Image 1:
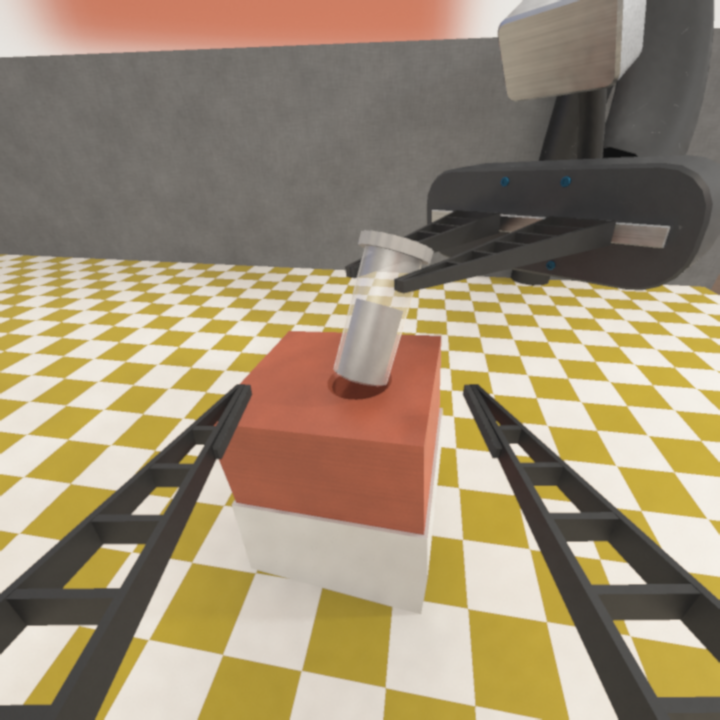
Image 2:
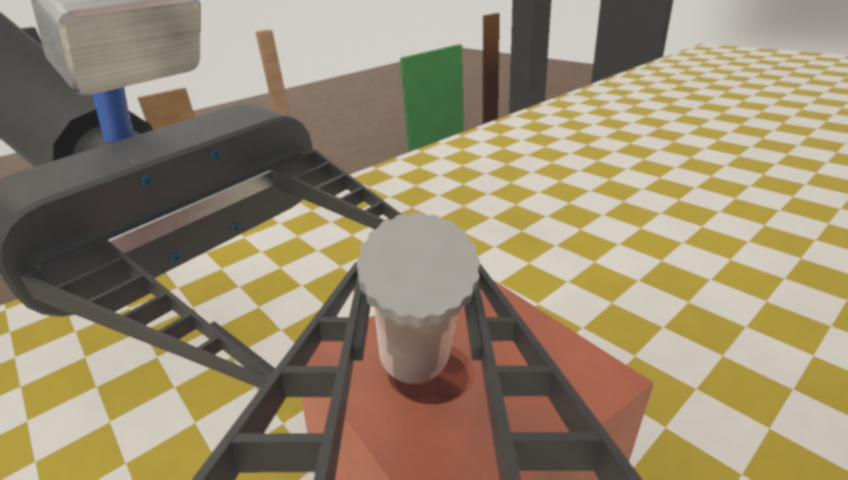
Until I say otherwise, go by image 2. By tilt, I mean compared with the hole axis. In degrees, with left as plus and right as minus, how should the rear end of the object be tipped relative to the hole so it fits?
+1.7°
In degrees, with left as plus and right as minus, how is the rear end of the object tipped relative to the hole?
-1.7°
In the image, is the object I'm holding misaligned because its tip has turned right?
No
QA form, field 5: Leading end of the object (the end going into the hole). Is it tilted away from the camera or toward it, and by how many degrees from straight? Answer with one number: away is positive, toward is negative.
27.7°
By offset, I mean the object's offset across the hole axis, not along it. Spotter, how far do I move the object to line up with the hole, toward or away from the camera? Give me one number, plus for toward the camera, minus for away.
+4 mm
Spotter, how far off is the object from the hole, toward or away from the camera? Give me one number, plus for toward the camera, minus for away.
-4 mm
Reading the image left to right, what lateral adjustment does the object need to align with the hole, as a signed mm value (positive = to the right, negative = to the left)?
+6 mm
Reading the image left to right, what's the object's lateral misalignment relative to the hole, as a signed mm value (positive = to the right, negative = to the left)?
-6 mm
